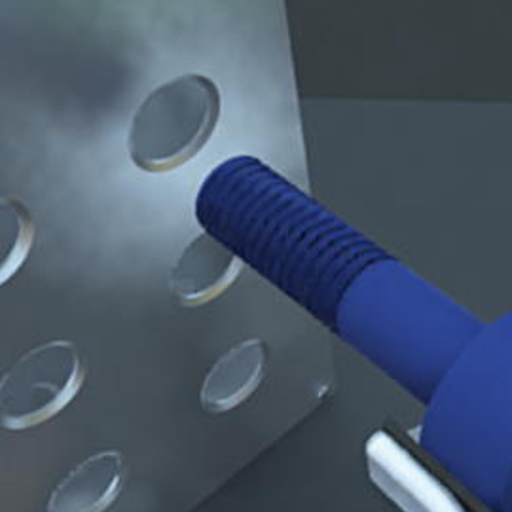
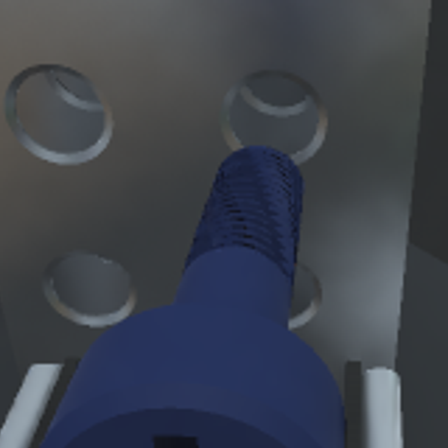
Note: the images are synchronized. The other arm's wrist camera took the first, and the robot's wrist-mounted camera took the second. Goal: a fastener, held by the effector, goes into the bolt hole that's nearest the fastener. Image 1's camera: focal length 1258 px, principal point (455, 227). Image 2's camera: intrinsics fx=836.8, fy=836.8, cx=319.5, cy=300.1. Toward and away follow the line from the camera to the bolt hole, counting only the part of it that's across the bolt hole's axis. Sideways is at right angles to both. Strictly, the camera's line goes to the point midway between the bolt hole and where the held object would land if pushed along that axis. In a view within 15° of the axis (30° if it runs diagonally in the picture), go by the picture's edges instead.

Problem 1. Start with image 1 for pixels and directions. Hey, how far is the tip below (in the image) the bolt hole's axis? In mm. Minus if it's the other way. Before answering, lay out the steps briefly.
Tip at (229, 193), bolt hole at (175, 124)
Gap along the axis ≈ 20.3 mm
Pushed straight in, it lands at (173, 147)
Its miss has a component of 19.6 px down in the image
Scale that way ≈ 4.43 px/mm
Offset = 19.6 / 4.43 = 4.4 mm
=> +4.4
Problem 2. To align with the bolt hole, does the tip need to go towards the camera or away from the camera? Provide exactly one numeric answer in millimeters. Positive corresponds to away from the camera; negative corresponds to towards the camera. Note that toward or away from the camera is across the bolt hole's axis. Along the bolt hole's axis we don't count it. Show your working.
Image 1: tip at (229, 193), bolt hole at (175, 124)
Image 2: tip at (259, 185), bolt hole at (273, 121)
Let g be the gap along the axis, d the offset away from image 1's camera, and s the offset downward in image 1
s ≈ 4.4 mm
In image 1 it looks 18.5 mm out along the axis: 0.77 g + 0.64 d - 0.01 s = 18.5
In image 2 it looks -1.2 mm across the axis (right is positive): 0.55 d - 0.83 s = -1.2
Solving: g = 20.4 mm, d = 4.5 mm
=> -4.5
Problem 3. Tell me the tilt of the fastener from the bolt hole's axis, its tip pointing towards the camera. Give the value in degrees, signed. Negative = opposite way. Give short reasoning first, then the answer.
If it were straight, the fastener would be seen about 54° from end-on
It's seen about 49° from end-on
Its rear end leans 54 - 49 = 5° towards the camera, so its tip points away from the camera
=> -5
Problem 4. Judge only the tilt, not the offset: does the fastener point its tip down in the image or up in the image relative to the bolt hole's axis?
Down
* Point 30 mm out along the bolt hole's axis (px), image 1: (261, 193)
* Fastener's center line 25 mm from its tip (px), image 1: (301, 247)
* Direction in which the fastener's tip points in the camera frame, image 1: [-0.70, -0.47, 0.53]
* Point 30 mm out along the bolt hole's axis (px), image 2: (265, 183)
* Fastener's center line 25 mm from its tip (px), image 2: (248, 237)
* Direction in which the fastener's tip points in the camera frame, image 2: [0.03, -0.52, 0.86]
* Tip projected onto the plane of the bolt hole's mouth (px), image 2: (265, 144)
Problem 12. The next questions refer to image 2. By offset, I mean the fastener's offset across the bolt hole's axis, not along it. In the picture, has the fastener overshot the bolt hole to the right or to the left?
It has overshot to the left.
